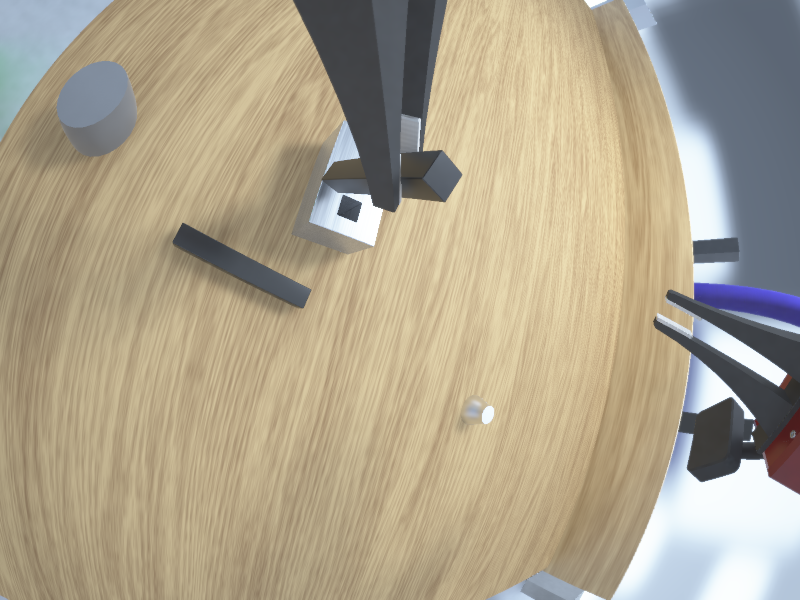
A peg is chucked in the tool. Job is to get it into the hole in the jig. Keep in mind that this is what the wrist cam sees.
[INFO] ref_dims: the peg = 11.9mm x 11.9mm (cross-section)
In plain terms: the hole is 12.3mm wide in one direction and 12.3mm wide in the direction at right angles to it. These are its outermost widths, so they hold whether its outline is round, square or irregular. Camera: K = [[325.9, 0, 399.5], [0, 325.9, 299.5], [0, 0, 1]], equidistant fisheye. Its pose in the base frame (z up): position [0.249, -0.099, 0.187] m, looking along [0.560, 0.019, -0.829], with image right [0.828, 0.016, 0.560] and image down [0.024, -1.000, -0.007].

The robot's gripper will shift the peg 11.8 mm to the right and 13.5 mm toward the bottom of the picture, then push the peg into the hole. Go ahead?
No. Swing the peg's back end 2° to the left and 18° toward the top of the picture, pivoting on its tip. Turn it 12° anticlockwise, as seen from its back end. Then make that move, and guide it straight in.
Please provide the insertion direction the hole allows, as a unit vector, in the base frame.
[0.00, 0.00, -1.00]
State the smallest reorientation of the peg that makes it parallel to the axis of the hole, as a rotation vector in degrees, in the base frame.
[-18, -3, 0]
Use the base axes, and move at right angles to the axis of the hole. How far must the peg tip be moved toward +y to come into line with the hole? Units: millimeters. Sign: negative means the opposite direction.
-13.2
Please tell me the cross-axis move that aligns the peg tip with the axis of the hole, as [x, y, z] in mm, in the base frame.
[12.0, -13.2, 0.0]
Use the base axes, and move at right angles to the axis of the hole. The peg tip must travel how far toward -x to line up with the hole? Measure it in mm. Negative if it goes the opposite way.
-12.0
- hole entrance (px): (349, 208)
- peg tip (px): (336, 177)
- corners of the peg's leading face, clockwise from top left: (334, 161), (350, 175), (338, 193), (320, 179)
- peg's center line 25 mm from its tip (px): (358, 176)
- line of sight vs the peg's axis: 23°
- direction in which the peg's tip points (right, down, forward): [-0.56, -0.31, 0.77]
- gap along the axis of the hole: 7.2 mm
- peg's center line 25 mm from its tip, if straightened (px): (358, 159)
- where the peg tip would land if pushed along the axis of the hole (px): (330, 181)
